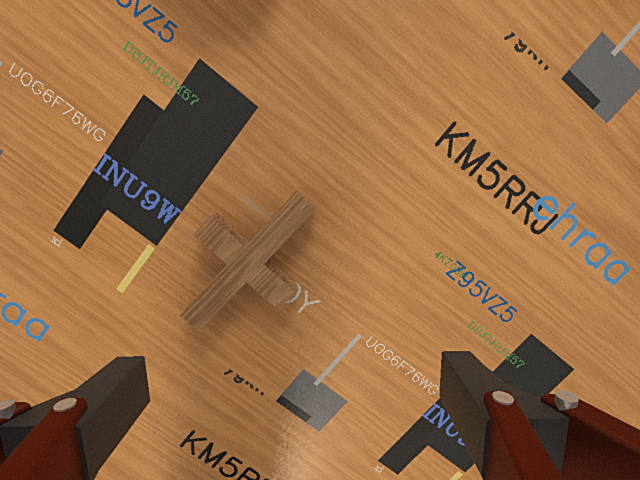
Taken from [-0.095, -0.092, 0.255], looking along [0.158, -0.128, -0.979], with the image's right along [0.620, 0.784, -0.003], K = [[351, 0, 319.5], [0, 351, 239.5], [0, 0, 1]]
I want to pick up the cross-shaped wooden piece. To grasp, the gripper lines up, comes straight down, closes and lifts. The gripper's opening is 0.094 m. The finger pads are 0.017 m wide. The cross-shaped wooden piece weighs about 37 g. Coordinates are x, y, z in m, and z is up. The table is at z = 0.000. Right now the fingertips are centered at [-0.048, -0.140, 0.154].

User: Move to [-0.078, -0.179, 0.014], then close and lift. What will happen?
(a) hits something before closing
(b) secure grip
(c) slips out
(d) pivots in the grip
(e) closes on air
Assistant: b

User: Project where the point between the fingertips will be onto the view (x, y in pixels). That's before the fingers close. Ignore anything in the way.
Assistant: [239, 263]

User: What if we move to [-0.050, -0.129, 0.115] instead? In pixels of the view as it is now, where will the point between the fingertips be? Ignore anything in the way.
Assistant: [318, 306]

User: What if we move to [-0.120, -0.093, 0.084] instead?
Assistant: [286, 123]

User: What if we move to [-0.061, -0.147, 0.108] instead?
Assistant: [272, 305]

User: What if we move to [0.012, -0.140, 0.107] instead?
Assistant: [380, 408]
